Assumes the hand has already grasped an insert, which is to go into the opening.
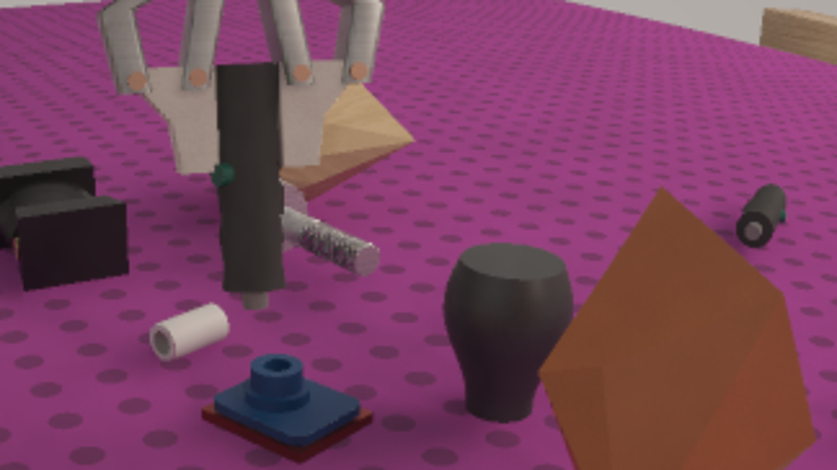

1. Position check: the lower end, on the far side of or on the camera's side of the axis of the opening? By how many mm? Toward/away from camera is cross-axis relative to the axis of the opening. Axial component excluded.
0.9 mm to the far side
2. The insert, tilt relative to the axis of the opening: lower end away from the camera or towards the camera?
Towards
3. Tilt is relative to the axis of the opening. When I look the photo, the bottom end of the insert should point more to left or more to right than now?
left
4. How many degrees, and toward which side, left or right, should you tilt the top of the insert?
3.3 degrees, right
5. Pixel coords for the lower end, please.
(255, 307)
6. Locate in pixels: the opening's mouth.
(276, 364)
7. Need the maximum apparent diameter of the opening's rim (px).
29
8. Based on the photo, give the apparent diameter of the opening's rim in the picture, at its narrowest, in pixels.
13
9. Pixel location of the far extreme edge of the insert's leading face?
(255, 304)
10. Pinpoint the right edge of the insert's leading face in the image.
(268, 306)
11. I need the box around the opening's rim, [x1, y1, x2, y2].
[262, 358, 291, 371]
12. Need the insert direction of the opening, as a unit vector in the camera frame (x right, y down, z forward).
[-0.06, 0.92, 0.40]
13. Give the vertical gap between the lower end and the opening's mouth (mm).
16.1
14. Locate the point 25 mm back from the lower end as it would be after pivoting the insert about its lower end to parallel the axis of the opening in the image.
(255, 215)
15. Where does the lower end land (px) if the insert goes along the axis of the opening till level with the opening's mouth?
(255, 363)
